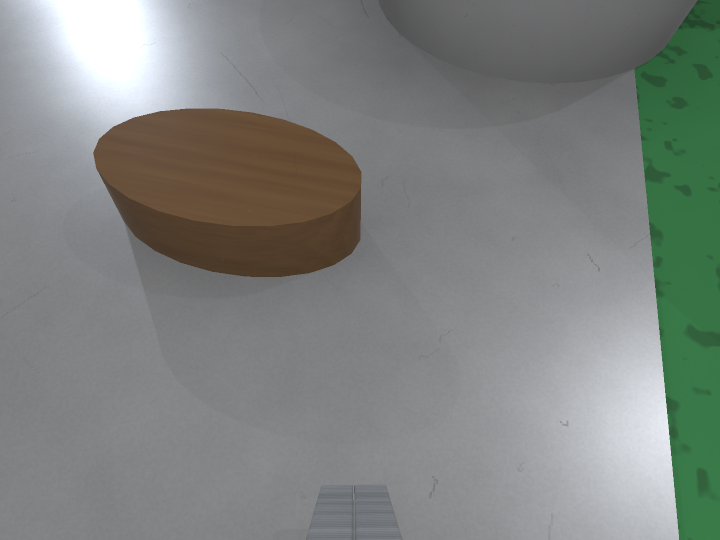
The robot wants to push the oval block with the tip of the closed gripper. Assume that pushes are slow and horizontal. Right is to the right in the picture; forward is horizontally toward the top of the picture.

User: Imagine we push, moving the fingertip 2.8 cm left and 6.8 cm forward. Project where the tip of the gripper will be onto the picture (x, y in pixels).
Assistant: (247, 221)

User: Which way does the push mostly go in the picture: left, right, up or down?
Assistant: up

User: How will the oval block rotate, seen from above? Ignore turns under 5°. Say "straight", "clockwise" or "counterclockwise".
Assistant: straight
